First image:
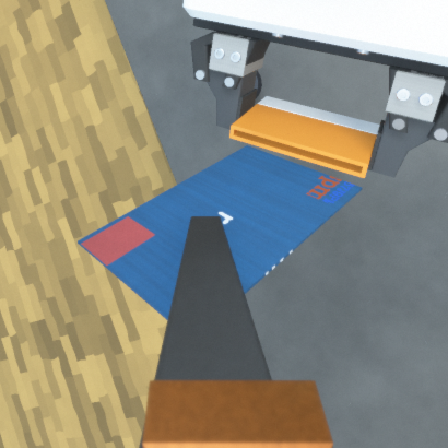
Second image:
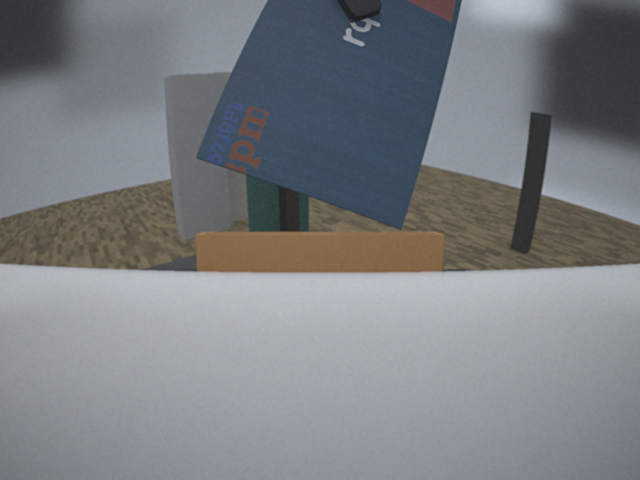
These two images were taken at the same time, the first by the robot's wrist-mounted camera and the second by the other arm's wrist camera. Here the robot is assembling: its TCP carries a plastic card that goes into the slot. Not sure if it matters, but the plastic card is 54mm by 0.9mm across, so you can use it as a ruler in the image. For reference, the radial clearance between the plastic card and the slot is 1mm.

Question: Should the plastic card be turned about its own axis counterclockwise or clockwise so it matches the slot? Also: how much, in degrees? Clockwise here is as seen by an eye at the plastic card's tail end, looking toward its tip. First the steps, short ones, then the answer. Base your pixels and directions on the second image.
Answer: Across its tip, its midline runs from (201, 159) to (396, 228)
Matched to the slot, that would run from (204, 162) to (400, 227)
So it's rolled about 8° counterclockwise
Final answer: Clockwise, 8°

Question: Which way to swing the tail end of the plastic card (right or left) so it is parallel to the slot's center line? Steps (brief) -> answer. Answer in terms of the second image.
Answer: Tip at (300, 193)
50 mm back along its center line: (360, 28)
If it were straight, that would be at (302, 6)
The difference has a component of 60.0 px right
At about 3.72 px/mm, that's 60.0 / 3.72 = 16.1 mm
Its tail end leans asin(16.1 / 50) = 19° that way, so its tip points left
Final answer: Left

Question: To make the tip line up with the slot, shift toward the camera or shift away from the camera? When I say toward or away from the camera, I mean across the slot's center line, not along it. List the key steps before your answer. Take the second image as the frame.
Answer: The second image: tip at (300, 193), slot at (320, 233)
The first image: tip at (298, 164), slot at (294, 150)
Let g be the gap along the axis, d the offset away from the second image's camera, and s the offset to the right in the second image
s ≈ -4.6 mm
In the second image it looks 9.5 mm out along the axis: 1.0 g + 0.1 d = 9.5
In the first image it looks 3.9 mm out along the axis: 0.44 g + 0.83 d + 0.34 s = 3.9
Solving: g = 9.3 mm, d = 1.6 mm
Final answer: Toward

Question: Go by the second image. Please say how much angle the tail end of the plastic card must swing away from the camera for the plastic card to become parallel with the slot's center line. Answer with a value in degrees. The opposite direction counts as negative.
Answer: -8

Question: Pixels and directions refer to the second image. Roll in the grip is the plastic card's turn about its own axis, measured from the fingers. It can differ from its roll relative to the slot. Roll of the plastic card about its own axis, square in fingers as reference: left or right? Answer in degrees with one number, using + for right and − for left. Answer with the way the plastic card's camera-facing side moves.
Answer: -2

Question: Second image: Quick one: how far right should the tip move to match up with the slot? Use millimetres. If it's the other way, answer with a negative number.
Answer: 4.6
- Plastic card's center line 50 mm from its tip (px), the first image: (213, 223)
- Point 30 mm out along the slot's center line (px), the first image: (273, 179)
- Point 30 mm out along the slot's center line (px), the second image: (320, 108)
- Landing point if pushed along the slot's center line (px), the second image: (300, 232)
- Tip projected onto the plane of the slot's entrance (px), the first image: (304, 156)

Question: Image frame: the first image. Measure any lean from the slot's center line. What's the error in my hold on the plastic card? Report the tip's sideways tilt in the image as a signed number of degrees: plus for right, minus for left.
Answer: 19°

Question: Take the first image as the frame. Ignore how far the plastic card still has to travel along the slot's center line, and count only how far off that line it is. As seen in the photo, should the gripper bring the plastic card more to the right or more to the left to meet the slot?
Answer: It should bring it more to the left.

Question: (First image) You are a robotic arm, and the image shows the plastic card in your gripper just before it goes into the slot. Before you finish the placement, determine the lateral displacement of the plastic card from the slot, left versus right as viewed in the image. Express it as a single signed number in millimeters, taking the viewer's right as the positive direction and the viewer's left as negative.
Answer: +4.5 mm
